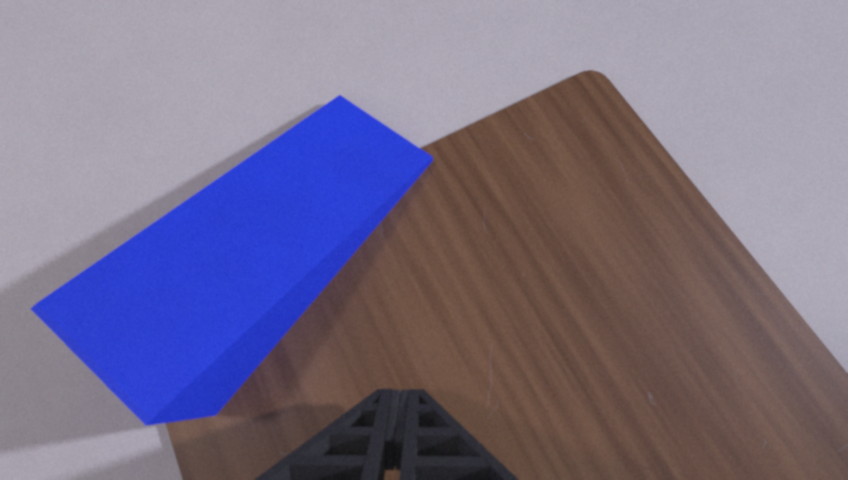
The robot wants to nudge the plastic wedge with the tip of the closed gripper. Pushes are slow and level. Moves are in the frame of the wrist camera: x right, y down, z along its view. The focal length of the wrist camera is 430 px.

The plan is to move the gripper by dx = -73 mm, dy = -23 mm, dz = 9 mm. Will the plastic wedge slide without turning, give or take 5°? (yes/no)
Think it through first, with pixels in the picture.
The push goes from [401, 402] to [179, 321].
In the picture, it goes mostly left.
The center of mass is at [240, 264].
The push's line passes below the center of mass.
Pushing left, below the center of mass, turns it clockwise.
Answer: no

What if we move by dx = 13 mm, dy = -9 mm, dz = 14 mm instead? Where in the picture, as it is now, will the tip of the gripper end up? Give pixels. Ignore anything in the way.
[442, 360]
